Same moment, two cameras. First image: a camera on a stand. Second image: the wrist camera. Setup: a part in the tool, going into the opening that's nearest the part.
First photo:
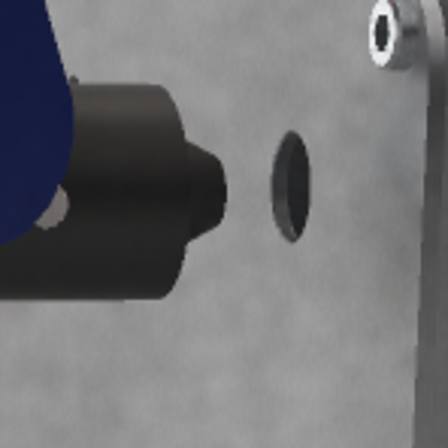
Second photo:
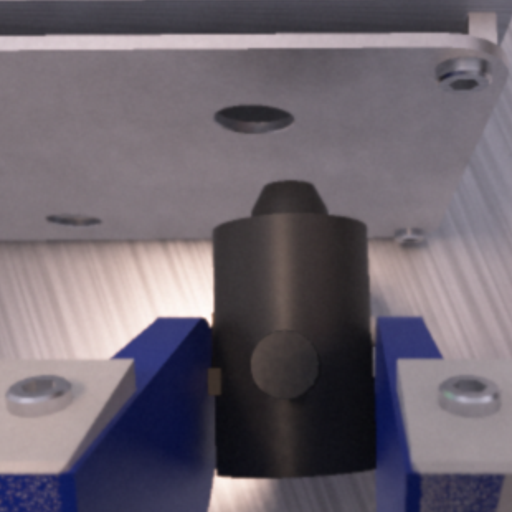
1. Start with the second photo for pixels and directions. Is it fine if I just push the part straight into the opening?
Not yet. Tilt the part's rear end 2° left, pivoting on its tip. Shift the part 4.5 mm left. Then guide it straight in.
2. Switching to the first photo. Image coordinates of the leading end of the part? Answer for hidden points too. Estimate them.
(213, 191)
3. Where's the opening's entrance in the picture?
(290, 187)
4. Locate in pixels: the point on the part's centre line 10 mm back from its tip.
(109, 191)
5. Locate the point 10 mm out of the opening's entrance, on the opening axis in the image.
(188, 184)
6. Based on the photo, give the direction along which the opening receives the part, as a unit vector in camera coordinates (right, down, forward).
[0.98, 0.05, 0.19]
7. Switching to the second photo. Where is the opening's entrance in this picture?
(254, 120)
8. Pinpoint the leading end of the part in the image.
(288, 187)
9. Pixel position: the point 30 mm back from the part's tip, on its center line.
(296, 428)
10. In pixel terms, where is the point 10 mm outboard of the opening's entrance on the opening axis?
(253, 194)
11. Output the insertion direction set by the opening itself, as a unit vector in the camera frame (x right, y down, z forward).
[-0.01, -0.98, 0.21]
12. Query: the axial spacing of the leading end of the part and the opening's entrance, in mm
9.0 mm
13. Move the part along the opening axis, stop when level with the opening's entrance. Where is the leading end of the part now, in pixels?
(289, 120)
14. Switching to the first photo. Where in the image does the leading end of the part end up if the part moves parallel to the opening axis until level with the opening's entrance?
(307, 193)
